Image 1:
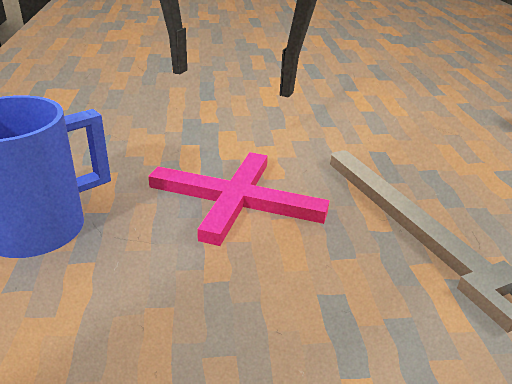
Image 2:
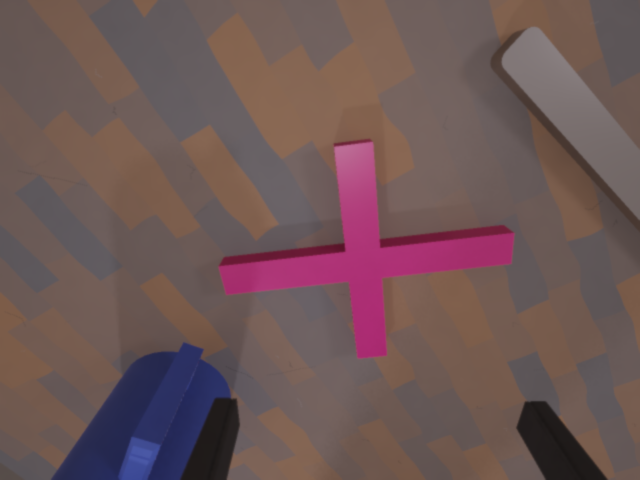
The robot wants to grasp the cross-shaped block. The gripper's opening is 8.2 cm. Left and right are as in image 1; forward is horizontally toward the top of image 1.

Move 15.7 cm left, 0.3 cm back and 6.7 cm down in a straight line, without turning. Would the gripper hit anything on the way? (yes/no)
yes
